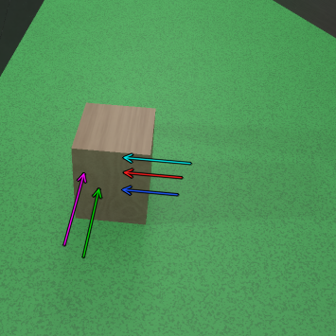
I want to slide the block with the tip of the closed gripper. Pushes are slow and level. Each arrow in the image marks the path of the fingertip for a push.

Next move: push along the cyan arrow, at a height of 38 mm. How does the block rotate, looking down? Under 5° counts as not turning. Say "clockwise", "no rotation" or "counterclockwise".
clockwise
